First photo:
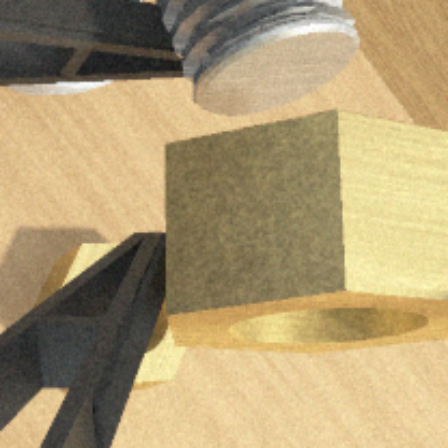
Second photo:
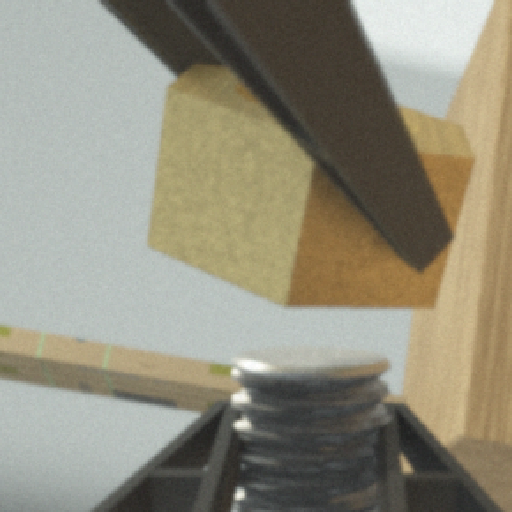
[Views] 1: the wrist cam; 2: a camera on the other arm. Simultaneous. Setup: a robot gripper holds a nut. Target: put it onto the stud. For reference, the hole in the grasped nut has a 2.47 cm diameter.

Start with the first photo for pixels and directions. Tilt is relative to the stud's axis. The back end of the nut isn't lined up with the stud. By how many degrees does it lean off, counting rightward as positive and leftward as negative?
-19°
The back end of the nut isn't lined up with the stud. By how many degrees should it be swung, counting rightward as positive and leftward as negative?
+19°
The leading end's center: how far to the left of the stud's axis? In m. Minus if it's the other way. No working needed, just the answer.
-0.0004
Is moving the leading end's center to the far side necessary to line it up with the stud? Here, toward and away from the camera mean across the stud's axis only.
yes
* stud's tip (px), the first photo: (280, 75)
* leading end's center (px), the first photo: (322, 168)
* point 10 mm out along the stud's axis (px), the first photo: (307, 142)
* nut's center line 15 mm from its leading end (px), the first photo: (327, 284)
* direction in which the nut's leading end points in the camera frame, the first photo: [-0.05, -0.97, 0.24]
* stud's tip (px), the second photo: (311, 356)
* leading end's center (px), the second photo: (298, 253)
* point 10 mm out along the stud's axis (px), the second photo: (311, 286)
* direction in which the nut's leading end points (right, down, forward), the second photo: [-0.22, 0.87, 0.45]
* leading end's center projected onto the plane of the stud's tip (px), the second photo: (297, 356)
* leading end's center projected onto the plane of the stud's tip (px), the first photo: (280, 68)
